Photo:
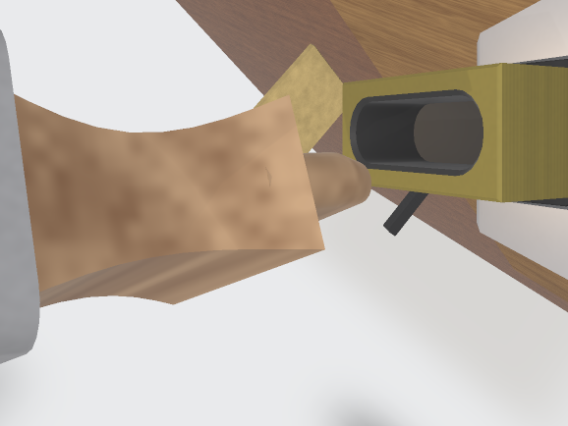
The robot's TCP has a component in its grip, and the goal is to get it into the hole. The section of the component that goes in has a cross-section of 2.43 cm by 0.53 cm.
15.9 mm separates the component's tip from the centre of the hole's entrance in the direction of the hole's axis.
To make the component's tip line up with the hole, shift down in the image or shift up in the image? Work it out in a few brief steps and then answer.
Tip at (312, 202), hole at (407, 132)
Gap along the axis ≈ 15.9 mm
Pushed straight in, it lands at (427, 195)
Its miss has a component of 63.4 px down in the image
Scale that way ≈ 7.95 px/mm
Offset = 63.4 / 7.95 = 8.0 mm
Answer: up
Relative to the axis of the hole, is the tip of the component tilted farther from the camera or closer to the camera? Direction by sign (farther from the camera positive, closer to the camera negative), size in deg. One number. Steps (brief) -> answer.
If it were straight, the component would be seen about 63° from end-on
It's seen about 51° from end-on
Its rear end leans 63 - 51 = 12° closer to the camera, so its tip points farther from the camera
Answer: 12
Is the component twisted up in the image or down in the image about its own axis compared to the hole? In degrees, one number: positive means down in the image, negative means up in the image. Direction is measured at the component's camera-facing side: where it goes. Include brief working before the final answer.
Across its tip, its midline runs from (307, 184) to (316, 221)
Matched to the hole, that would run from (311, 183) to (312, 222)
So it's rolled about 20° up in the image
Answer: -20
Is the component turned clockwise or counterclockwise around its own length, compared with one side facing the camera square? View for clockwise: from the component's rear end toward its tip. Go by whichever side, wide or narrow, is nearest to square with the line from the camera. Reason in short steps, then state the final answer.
Across its tip, its midline runs from (307, 184) to (316, 221)
Square to the camera, that would run from (310, 183) to (313, 222)
So it's rolled about 12° counterclockwise
Answer: counterclockwise
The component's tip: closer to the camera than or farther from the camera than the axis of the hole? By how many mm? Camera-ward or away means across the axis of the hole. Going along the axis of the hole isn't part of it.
3.8 mm closer
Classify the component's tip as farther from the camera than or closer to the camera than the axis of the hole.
closer
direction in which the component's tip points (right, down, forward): [0.71, -0.01, 0.71]
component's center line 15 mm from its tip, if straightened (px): (175, 211)
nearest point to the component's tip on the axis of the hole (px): (294, 132)
